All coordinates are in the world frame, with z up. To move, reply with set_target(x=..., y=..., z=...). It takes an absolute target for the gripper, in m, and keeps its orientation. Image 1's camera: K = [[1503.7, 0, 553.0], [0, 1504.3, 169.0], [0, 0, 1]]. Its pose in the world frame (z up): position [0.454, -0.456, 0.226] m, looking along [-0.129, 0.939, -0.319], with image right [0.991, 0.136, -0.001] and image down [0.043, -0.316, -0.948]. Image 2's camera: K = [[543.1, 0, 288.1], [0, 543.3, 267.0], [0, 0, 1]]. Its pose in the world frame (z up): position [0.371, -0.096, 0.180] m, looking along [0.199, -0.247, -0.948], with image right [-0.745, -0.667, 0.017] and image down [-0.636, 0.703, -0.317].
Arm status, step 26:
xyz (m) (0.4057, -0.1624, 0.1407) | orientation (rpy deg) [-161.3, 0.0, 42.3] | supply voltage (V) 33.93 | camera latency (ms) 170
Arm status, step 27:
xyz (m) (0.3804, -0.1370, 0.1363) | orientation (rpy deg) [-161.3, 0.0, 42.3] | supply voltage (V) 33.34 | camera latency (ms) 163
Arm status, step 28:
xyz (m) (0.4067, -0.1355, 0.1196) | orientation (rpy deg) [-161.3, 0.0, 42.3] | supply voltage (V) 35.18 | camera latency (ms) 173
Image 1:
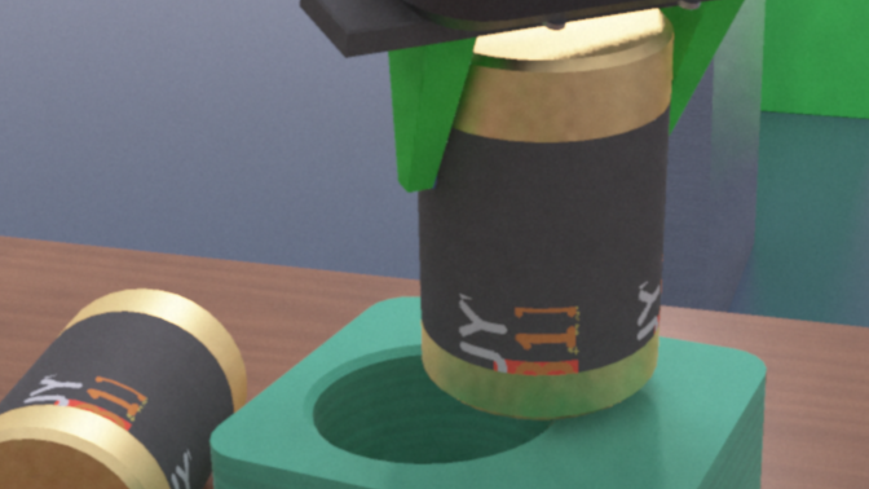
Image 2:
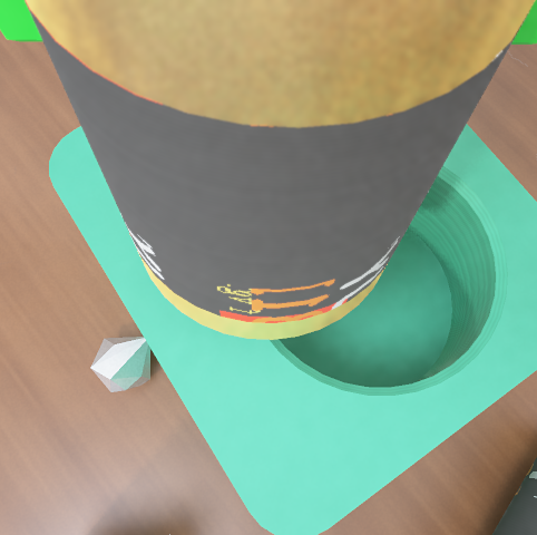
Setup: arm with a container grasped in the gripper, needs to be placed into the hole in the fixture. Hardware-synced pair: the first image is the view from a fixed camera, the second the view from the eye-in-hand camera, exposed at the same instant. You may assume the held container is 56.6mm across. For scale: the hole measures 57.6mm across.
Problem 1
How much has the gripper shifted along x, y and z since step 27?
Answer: (0.0263, 0.0015, -0.0167)
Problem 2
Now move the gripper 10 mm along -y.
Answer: set_target(x=0.4067, y=-0.1455, z=0.1196)
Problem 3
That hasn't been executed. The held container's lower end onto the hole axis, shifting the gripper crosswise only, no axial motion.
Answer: set_target(x=0.3831, y=-0.1470, z=0.1196)
